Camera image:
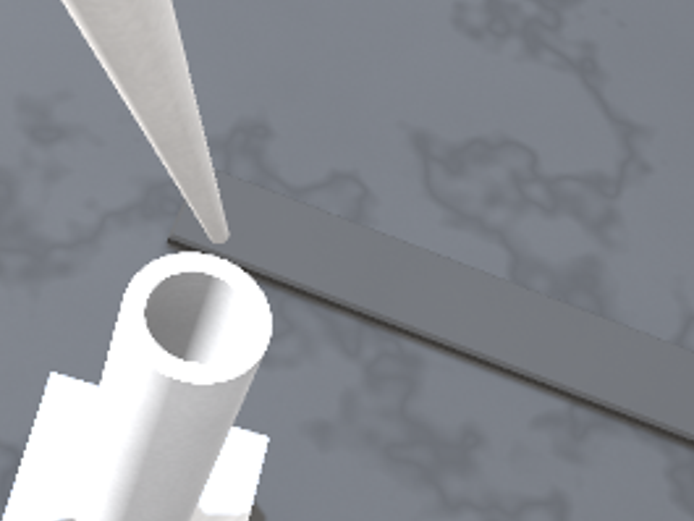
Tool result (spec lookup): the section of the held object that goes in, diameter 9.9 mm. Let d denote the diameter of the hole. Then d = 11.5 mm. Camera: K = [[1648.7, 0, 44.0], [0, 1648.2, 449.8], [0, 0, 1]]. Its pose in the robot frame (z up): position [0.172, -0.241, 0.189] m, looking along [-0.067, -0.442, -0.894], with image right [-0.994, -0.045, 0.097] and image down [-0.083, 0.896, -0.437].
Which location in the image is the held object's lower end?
(219, 235)
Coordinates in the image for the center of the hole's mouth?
(197, 316)
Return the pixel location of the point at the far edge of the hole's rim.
(211, 274)
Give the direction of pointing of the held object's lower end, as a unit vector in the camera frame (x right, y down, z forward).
[0.31, 0.42, 0.85]
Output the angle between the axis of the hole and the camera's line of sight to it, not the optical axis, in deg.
32
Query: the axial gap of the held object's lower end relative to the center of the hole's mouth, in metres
0.0107
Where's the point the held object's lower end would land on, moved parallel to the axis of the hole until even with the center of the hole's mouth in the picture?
(200, 290)
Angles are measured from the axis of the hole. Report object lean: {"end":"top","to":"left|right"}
{"end":"top","to":"left"}
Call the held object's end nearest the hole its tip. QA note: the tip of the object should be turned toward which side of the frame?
Left
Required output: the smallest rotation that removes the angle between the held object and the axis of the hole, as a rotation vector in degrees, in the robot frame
[1, -24, 0]
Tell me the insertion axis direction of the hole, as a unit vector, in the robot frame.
[0.00, 0.00, -1.00]
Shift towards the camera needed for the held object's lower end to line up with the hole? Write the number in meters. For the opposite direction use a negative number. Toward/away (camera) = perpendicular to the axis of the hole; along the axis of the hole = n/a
0.0034
